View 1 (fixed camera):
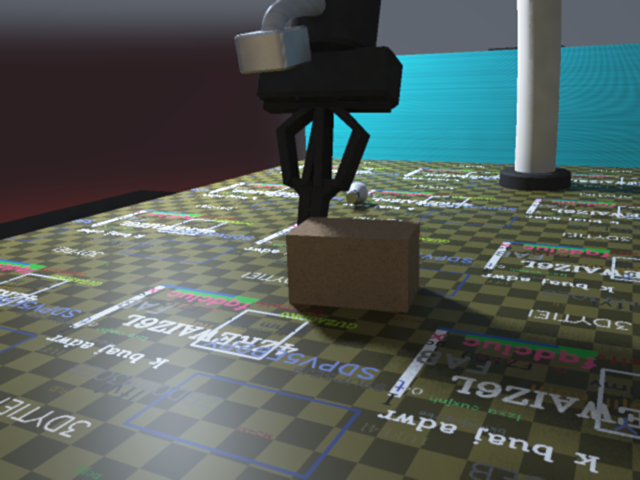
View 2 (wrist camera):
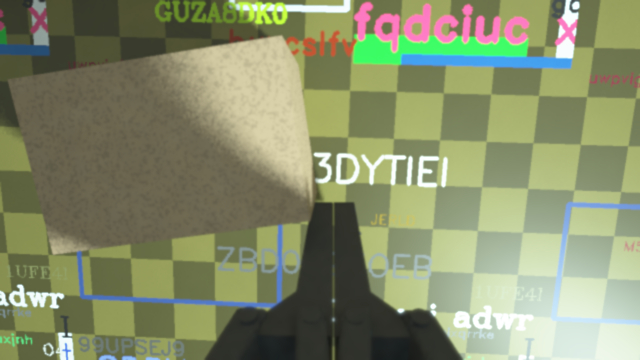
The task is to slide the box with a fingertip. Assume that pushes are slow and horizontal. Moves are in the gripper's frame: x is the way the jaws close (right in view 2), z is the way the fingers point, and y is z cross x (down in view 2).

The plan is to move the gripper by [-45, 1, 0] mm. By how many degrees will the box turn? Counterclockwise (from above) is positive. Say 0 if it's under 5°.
0
